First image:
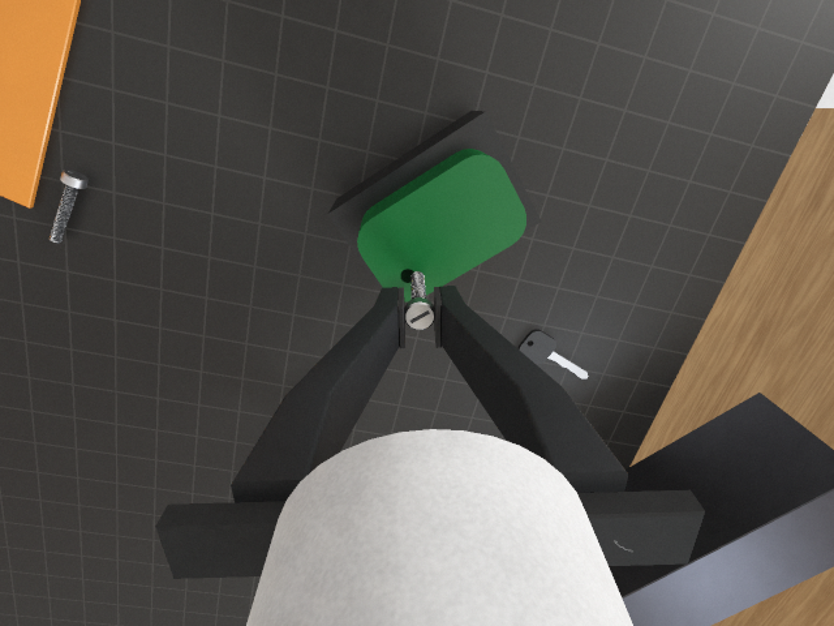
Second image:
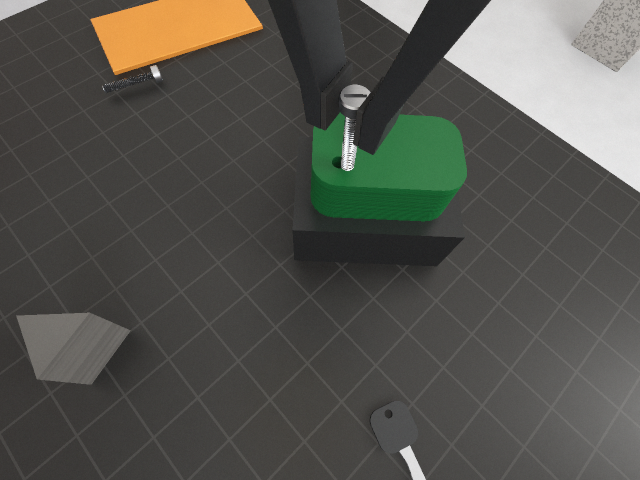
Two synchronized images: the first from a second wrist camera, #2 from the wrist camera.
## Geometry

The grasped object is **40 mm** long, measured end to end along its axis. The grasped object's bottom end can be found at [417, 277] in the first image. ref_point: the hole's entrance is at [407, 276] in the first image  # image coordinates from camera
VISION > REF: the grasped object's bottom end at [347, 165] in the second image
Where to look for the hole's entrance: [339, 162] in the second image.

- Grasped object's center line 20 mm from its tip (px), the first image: [418, 295]
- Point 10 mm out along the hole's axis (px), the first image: [408, 283]
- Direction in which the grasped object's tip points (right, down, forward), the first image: [-0.02, -0.43, 0.90]
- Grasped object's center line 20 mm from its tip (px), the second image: [351, 135]
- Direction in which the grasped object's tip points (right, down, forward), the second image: [0.00, 0.40, 0.91]
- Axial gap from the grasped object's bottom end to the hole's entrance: 1 mm
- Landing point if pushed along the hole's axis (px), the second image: [347, 167]
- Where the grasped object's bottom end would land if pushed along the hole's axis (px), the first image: [417, 276]
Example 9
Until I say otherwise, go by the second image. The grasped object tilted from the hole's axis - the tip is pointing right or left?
Right
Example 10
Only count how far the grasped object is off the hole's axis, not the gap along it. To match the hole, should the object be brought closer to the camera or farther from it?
Farther
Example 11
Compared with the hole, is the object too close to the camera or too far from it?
Too close
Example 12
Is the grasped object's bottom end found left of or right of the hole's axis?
Right
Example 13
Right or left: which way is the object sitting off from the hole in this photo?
right
